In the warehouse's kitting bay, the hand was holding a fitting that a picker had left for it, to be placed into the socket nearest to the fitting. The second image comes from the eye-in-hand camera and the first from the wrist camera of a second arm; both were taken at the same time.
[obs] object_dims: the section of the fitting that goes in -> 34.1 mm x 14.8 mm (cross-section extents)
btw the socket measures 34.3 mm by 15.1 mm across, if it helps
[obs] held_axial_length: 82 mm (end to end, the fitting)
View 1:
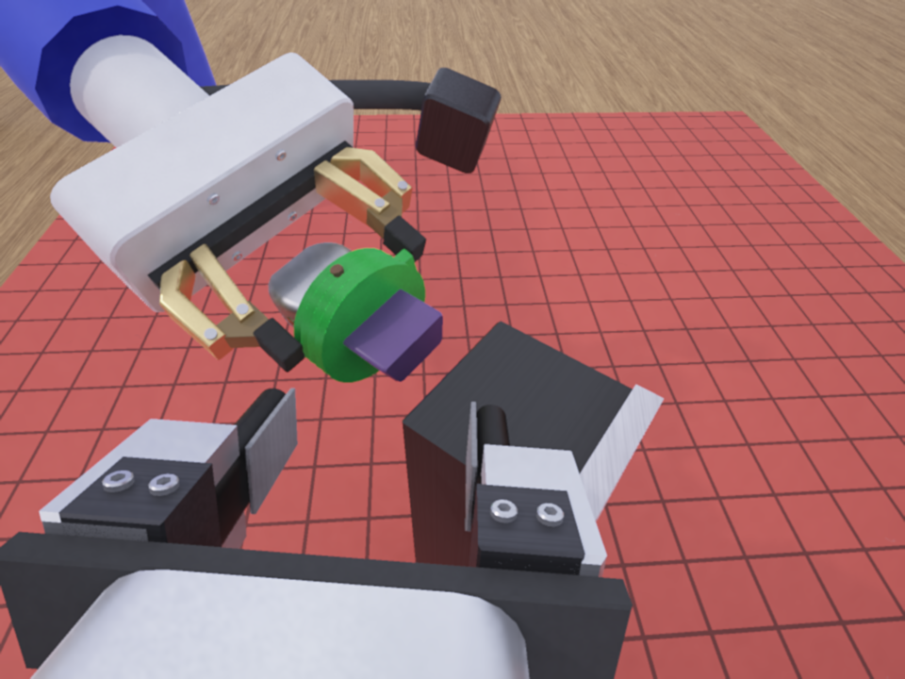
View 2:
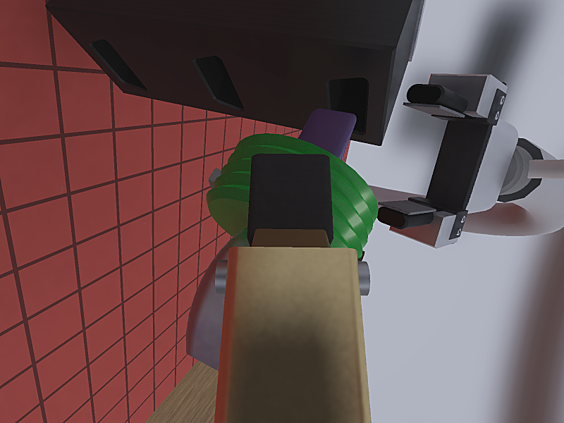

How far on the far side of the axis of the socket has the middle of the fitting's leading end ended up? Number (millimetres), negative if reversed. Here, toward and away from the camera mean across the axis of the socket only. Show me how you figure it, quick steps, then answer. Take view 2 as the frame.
View 2: leading end at [328, 137], socket at [346, 107]
View 1: leading end at [418, 351], socket at [446, 399]
Let g be the gap along the axis, d the offset away from view 2's camera, and s the offset to the right in view 2
s ≈ -2.6 mm
In view 2 it looks 11.5 mm out along the axis: 0.81 g + 0.59 d + 0.01 s = 11.5
In view 1 it looks -10.2 mm across the axis (down is positive): 0.96 d - 0.28 s = -10.2
Solving: g = 22.5 mm, d = -11.4 mm
=> -11.4

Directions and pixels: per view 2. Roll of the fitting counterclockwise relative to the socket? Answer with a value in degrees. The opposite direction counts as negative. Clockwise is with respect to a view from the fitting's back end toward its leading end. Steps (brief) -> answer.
Across its leading end, its midline runs from [311, 129] to [346, 144]
Matched to the socket, that would run from [311, 132] to [347, 142]
So it's rolled about 11° clockwise
=> -11

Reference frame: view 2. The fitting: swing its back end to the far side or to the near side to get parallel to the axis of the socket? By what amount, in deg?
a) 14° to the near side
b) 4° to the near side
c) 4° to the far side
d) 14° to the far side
c

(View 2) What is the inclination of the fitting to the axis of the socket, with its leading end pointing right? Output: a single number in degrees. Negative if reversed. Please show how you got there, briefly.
Leading end at [328, 137]
50 mm back along its center line: [267, 258]
If it were straight, that would be at [280, 266]
The difference has a component of 13.8 px left
At about 3.16 px/mm, that's 13.8 / 3.16 = 4.4 mm
Its back end leans asin(4.4 / 50) = 5° that way, so its leading end points right
=> 5
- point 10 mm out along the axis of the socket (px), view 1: [425, 386]
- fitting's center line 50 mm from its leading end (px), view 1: [338, 299]
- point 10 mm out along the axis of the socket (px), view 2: [339, 127]
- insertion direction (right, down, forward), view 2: [0.35, -0.89, 0.28]
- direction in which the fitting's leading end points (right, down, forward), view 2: [0.43, -0.84, 0.34]
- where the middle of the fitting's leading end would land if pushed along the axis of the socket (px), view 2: [347, 87]
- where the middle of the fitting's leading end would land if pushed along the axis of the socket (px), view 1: [465, 379]
